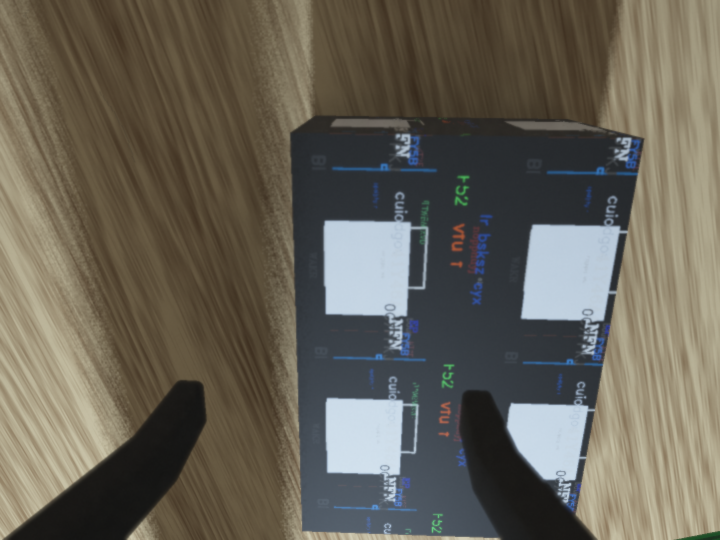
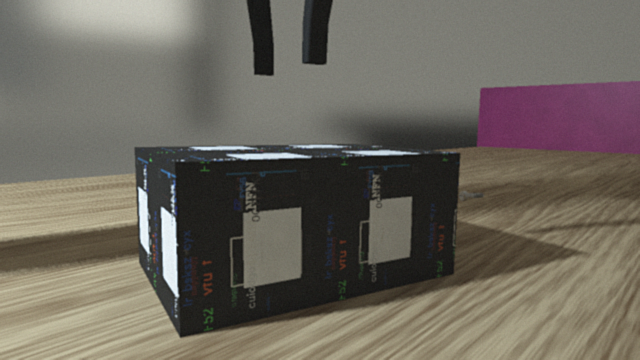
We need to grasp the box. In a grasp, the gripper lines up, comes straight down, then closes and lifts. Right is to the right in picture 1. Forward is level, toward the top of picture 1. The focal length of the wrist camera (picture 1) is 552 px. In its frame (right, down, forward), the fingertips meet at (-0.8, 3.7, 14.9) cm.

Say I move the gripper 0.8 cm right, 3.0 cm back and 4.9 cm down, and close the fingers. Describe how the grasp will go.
The fingers miss it, and close on air.
